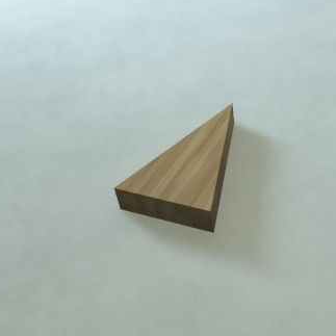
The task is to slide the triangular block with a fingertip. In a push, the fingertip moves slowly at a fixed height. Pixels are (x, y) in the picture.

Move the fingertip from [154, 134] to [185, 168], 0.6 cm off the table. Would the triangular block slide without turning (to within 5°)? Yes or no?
Yes
